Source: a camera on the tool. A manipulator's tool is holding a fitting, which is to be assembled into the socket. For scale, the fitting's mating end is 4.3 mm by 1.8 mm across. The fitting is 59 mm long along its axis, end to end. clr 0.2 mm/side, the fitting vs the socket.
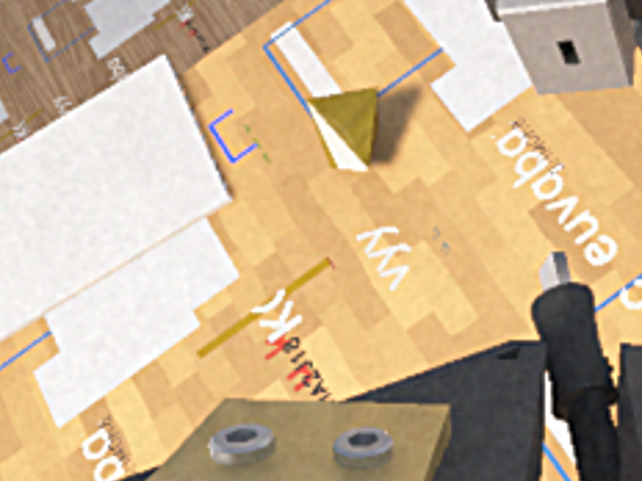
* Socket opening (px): (568, 52)
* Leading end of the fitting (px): (551, 261)
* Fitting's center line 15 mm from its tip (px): (576, 366)
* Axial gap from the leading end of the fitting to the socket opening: 30.0 mm
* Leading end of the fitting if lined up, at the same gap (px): (551, 261)
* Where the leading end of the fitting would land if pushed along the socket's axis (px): (568, 53)
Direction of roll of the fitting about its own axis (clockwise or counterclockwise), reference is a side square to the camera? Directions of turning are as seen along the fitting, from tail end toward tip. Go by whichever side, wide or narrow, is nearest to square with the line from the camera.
Clockwise
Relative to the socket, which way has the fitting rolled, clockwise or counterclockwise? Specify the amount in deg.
Unclear from this view: somewhere between 64° clockwise and 35° clockwise. I'd look again from closer, or from another side.
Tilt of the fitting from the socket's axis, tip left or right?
Left
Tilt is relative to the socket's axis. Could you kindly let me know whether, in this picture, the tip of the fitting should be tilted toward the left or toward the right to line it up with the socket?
The tip should be tilted toward the right.
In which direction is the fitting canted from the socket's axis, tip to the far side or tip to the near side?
Far side
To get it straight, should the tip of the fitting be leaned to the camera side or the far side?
Lean it 12° to the camera side.
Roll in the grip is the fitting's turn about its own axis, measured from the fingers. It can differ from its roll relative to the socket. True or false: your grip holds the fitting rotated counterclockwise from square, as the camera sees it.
False
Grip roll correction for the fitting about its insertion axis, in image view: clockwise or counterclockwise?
counterclockwise
